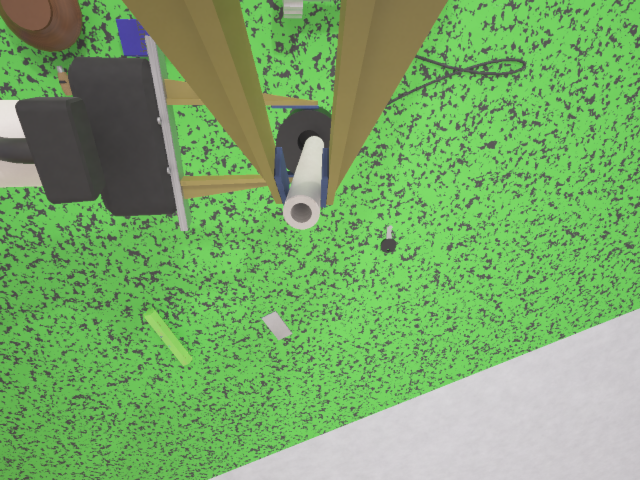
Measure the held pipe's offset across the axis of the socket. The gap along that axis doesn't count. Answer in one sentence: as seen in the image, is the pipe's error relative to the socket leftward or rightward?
Its error is rightward.
